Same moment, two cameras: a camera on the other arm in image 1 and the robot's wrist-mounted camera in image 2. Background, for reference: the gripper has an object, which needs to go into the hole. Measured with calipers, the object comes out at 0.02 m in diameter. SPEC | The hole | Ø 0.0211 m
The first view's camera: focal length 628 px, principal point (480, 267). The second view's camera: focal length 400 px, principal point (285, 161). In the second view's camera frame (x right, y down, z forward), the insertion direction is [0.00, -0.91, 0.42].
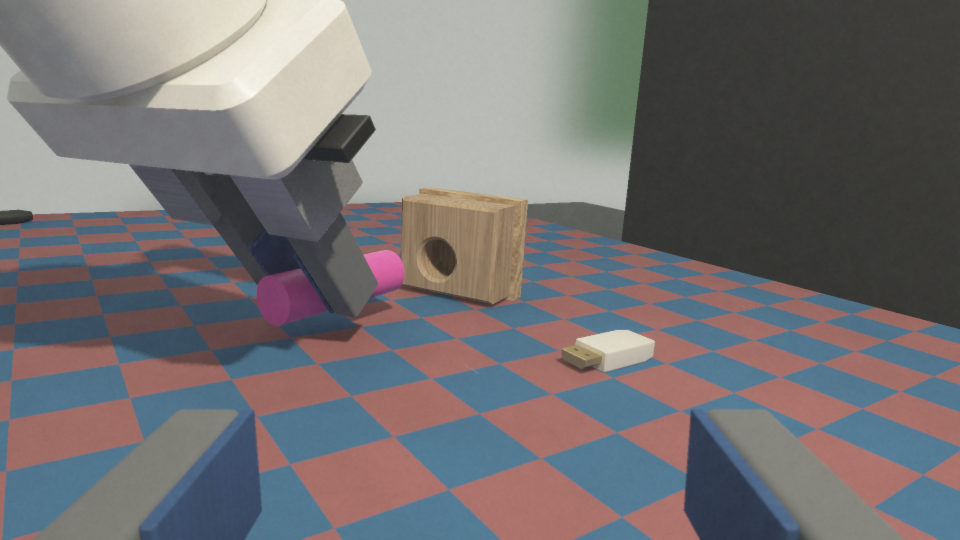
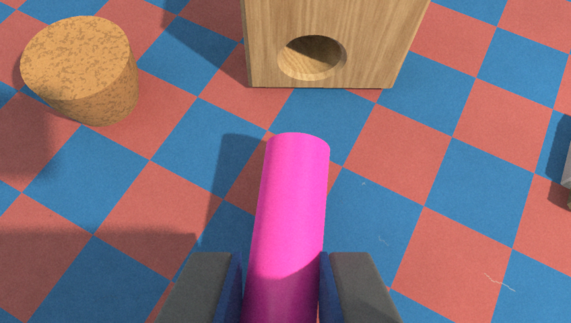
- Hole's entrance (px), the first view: (436, 259)
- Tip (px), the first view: (388, 270)
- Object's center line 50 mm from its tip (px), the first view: (306, 292)
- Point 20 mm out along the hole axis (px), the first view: (415, 266)
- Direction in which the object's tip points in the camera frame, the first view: [0.55, -0.17, 0.81]
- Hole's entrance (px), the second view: (311, 59)
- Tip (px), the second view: (298, 148)
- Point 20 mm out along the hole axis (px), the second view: (313, 107)
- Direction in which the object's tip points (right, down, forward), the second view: [0.11, -0.90, 0.42]
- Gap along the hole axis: 35.0 mm
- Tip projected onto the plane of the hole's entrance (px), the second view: (296, 59)
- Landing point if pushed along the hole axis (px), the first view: (427, 257)
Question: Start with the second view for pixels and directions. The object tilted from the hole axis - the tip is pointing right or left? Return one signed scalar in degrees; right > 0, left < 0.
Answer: 7
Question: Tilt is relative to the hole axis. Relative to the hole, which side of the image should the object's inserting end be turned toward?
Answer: Left
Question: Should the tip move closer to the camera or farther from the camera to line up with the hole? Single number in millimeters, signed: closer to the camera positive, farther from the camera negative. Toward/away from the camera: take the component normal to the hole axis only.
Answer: -0.6
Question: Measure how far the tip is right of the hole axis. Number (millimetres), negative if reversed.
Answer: -5.3
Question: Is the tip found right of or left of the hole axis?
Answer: Left
